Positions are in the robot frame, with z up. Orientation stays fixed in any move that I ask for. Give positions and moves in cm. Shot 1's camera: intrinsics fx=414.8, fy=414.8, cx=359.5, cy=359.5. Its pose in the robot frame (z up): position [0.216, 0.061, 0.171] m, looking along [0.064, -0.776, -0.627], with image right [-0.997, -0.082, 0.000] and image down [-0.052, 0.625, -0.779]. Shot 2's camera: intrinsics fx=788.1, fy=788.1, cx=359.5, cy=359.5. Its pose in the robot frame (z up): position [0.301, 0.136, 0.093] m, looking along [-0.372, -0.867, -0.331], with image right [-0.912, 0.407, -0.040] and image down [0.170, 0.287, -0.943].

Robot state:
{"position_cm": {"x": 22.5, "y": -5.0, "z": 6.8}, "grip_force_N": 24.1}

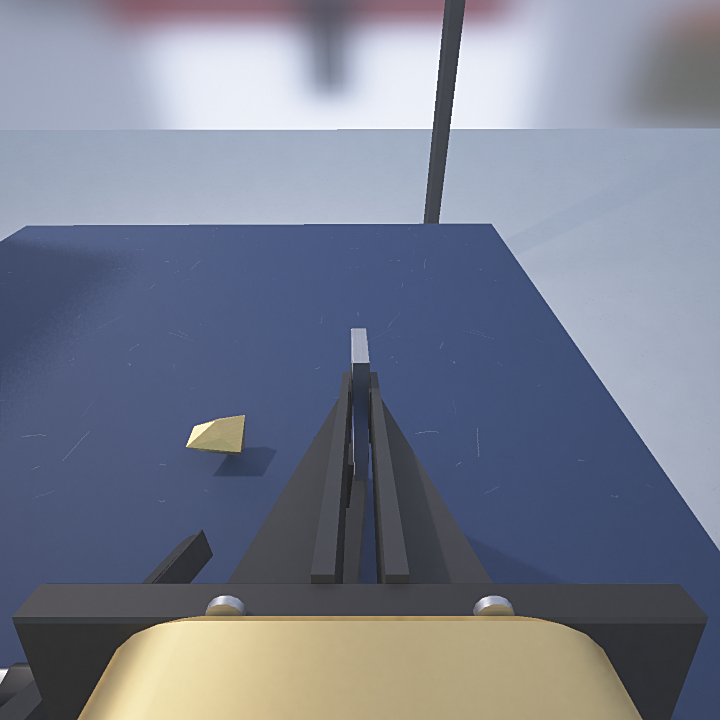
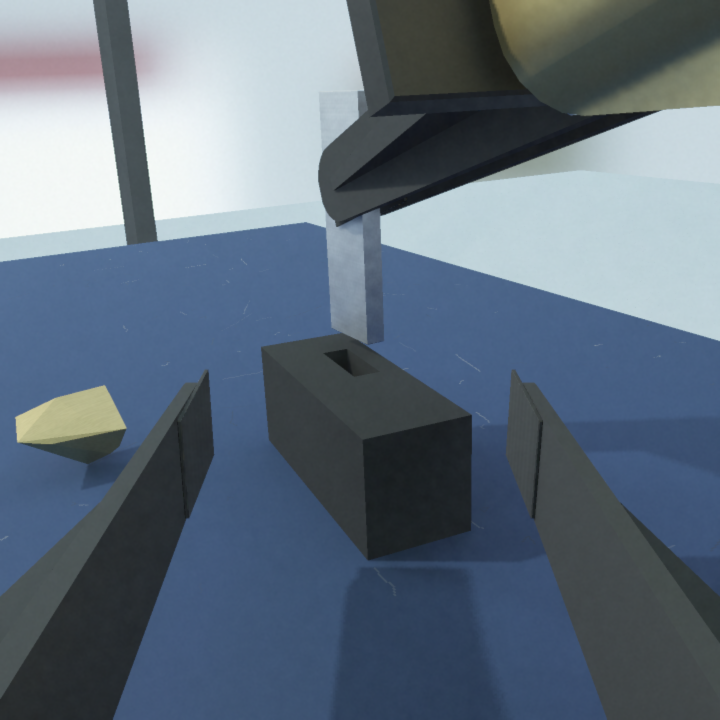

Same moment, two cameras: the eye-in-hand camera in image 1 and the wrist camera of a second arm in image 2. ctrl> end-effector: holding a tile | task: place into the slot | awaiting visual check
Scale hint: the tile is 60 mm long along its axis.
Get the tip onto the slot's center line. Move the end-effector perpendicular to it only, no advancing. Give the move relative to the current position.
{"x": 0.6, "y": 0.9, "z": 0.0}
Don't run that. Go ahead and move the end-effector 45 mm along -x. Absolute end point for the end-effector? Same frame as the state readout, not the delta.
{"x": 18.0, "y": -5.0, "z": 6.8}
